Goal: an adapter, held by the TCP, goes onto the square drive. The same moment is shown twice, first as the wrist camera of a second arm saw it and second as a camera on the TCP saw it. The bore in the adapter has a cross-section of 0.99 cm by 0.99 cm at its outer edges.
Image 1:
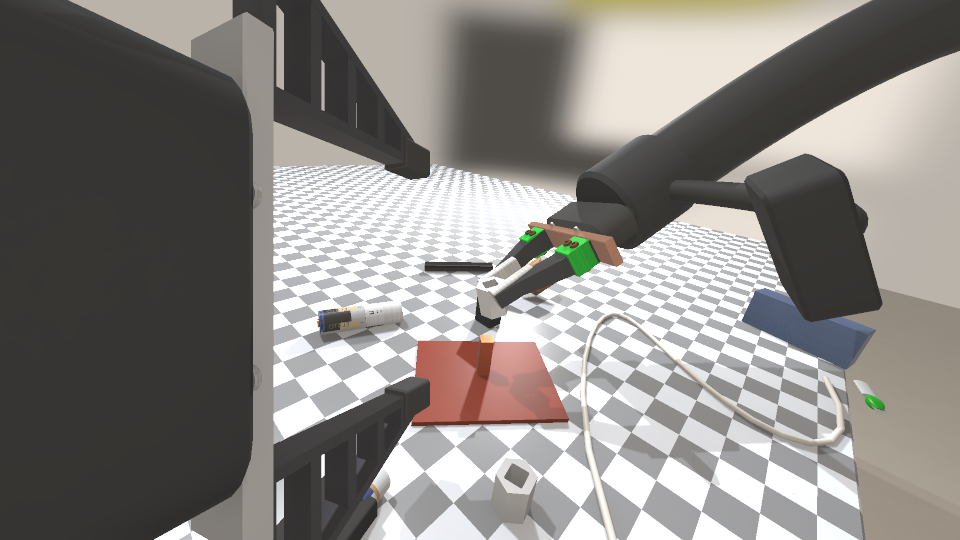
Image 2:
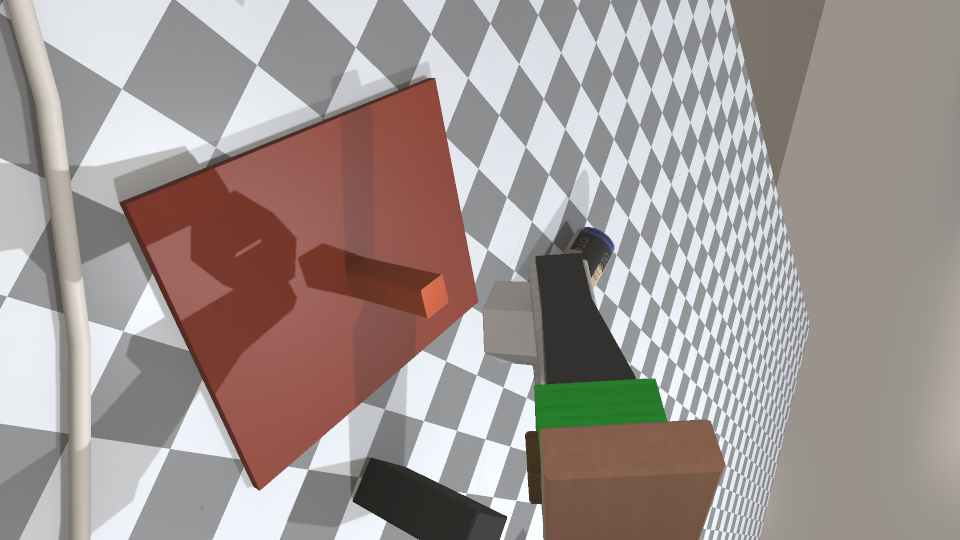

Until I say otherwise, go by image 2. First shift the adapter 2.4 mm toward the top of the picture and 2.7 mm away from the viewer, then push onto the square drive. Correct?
Not yet. Tilt the adapter's rear end 10 deg toward the bottom of the picture and 11 deg toward the viewer, pivoting on its leading end. Twist it 9 deg clockwise, as seen from its rear end. Then make that move, and guide it straight on.
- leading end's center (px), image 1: (495, 311)
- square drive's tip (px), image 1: (486, 338)
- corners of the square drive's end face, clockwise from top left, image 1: (479, 334), (492, 335), (493, 342), (481, 342)
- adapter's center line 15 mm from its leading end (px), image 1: (492, 293)
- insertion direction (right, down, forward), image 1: [-0.10, 0.91, 0.40]
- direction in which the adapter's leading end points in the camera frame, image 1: [0.16, 0.89, 0.43]
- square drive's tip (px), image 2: (435, 296)
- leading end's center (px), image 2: (496, 321)
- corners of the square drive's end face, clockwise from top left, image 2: (420, 290), (442, 273), (448, 302), (427, 319)
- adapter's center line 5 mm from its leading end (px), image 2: (515, 323)
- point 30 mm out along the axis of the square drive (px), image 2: (525, 319)
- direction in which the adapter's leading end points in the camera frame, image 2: [-0.92, -0.02, 0.40]
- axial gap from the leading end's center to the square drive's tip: 23.7 mm
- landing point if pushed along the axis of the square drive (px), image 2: (426, 303)
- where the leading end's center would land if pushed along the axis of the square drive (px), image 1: (491, 338)
